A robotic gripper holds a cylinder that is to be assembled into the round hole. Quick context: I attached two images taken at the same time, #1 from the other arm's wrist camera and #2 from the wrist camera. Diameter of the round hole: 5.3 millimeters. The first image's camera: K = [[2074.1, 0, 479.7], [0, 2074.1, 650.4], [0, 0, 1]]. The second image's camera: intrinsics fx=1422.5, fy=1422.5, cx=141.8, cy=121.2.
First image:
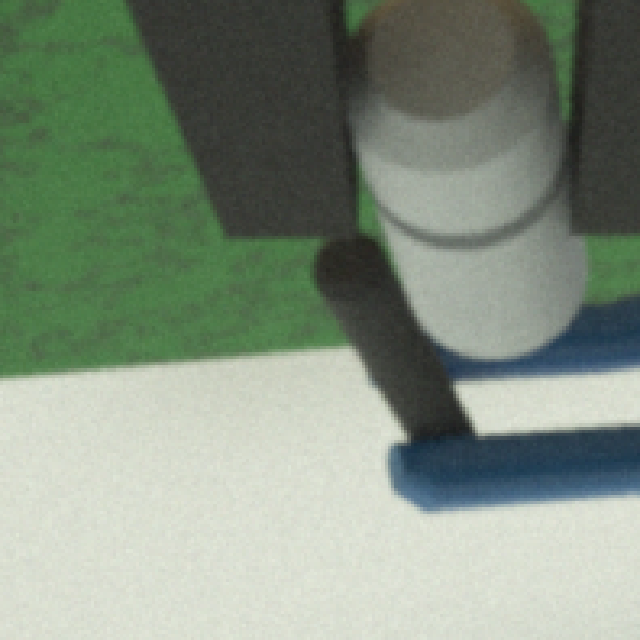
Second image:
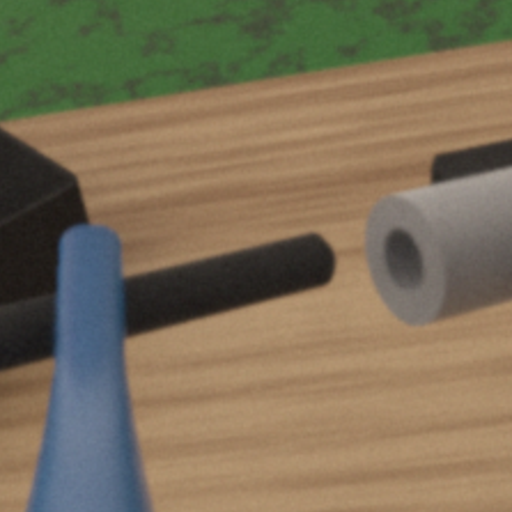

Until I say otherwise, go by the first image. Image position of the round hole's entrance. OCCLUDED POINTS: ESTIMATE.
(497, 274)
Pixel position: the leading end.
(345, 259)
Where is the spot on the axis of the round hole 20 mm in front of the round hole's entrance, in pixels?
(530, 404)
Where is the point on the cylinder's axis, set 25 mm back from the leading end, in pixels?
(435, 421)
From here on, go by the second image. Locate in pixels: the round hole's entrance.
(403, 260)
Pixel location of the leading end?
(325, 257)
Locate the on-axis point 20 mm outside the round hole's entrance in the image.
(185, 314)
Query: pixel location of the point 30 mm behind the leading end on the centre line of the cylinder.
(12, 336)
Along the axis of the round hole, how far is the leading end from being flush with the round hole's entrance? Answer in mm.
1 mm
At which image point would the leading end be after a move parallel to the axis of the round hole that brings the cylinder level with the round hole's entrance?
(338, 254)
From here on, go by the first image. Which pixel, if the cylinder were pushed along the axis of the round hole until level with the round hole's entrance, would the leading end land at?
(341, 249)
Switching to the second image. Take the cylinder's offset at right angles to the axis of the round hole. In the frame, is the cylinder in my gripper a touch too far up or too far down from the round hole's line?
up
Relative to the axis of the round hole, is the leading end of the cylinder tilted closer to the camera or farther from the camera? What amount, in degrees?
Farther, 5°
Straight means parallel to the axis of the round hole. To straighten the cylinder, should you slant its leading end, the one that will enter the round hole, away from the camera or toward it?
toward
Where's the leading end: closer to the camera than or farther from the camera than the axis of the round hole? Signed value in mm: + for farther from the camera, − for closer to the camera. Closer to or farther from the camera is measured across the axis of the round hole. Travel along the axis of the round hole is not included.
10
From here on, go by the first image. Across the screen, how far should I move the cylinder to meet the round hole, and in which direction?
8 mm to the right
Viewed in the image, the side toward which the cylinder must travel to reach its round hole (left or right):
Right
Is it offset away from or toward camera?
Away
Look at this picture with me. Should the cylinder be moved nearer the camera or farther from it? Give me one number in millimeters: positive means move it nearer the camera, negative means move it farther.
+5 mm
